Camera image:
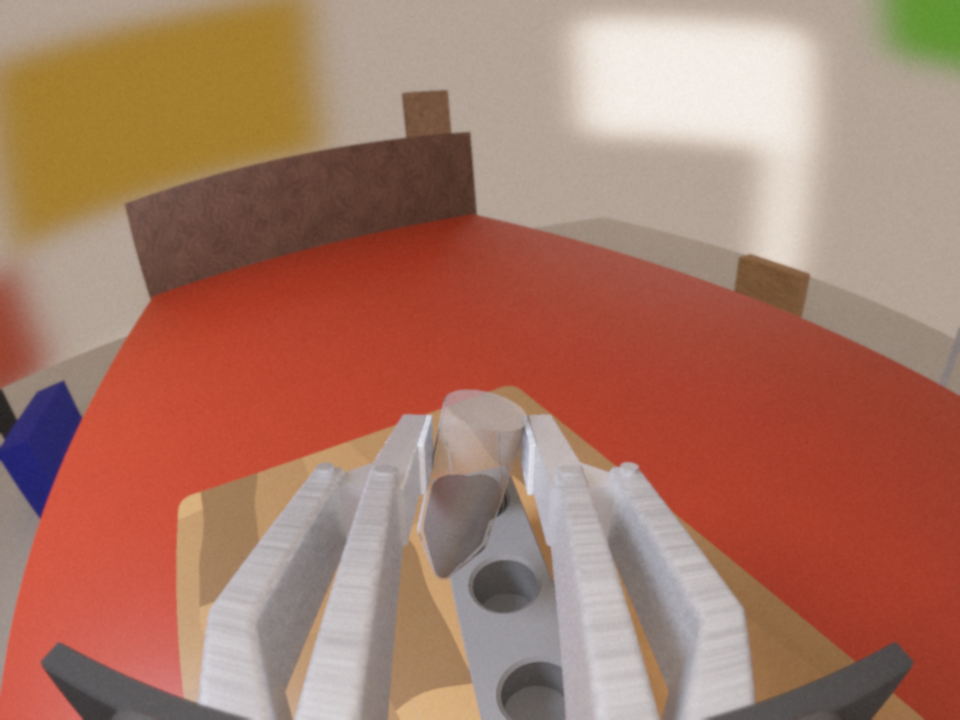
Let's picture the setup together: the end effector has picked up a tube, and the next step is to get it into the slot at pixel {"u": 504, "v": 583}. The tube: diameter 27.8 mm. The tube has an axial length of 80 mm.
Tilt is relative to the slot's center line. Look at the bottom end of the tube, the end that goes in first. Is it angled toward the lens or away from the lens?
toward
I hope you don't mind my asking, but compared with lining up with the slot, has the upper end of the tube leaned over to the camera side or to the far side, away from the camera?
Far side
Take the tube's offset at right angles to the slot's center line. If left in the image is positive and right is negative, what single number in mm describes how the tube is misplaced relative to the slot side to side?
+27 mm
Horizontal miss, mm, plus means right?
-27 mm
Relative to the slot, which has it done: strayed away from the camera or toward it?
toward
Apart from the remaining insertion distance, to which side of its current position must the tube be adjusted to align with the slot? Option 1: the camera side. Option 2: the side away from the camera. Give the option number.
2
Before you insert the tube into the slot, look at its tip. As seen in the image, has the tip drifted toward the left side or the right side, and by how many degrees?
The left side, 18 degrees
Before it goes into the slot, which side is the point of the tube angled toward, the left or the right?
It's angled toward the left.
